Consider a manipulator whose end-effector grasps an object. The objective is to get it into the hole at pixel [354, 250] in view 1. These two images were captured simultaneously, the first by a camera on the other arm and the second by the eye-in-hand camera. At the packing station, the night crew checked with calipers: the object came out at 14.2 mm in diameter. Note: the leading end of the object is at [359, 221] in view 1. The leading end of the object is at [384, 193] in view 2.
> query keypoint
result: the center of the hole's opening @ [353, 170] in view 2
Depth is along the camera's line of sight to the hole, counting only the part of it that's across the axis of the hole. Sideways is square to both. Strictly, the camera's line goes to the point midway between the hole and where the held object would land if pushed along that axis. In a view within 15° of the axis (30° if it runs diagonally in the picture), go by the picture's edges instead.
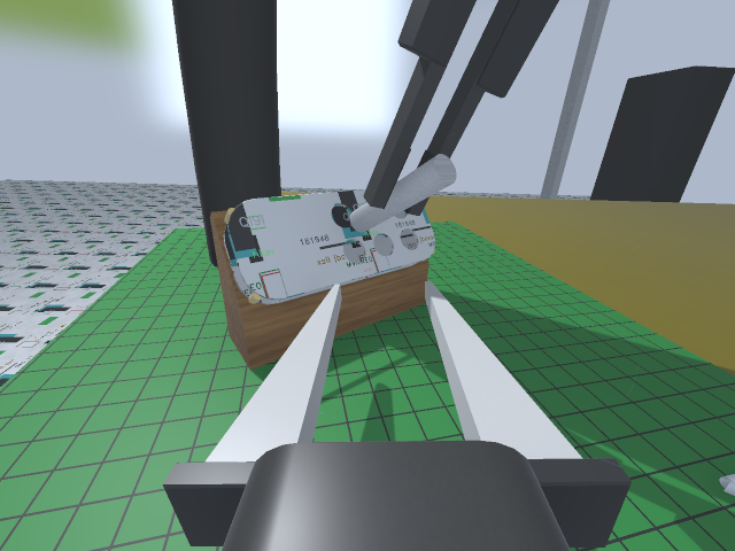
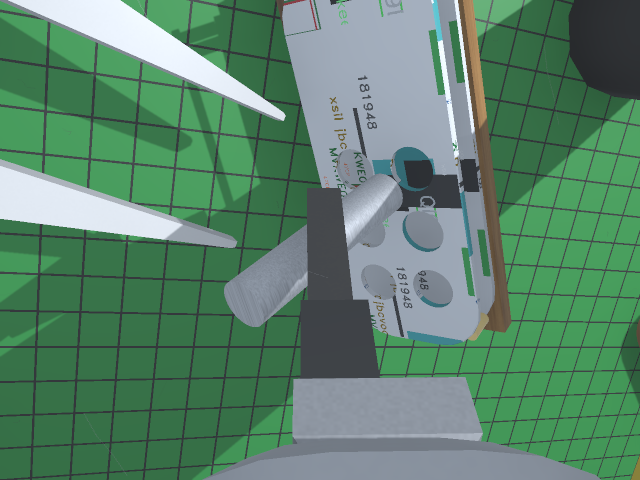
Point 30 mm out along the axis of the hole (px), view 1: [381, 233]
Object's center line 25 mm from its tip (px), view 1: [384, 206]
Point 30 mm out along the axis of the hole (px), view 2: [305, 203]
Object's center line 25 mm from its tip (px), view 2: [341, 227]
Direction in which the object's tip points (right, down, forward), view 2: [0.61, -0.48, 0.64]
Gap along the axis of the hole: 7.5 mm
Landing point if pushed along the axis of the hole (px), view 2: [395, 184]
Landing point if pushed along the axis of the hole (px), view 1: [354, 225]
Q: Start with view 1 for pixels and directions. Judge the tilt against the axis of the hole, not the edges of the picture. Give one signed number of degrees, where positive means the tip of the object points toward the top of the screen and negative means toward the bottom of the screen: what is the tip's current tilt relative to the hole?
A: 4
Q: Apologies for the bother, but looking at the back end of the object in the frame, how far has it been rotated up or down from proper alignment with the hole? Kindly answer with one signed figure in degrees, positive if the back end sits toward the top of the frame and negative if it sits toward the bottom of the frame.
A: -4°
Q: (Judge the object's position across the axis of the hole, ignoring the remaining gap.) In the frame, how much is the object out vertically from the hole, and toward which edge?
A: 12.9 mm, toward the top edge
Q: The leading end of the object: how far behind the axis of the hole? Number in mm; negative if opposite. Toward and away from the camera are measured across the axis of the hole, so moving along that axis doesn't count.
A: 10.7
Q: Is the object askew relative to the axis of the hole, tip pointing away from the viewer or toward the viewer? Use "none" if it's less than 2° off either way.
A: none
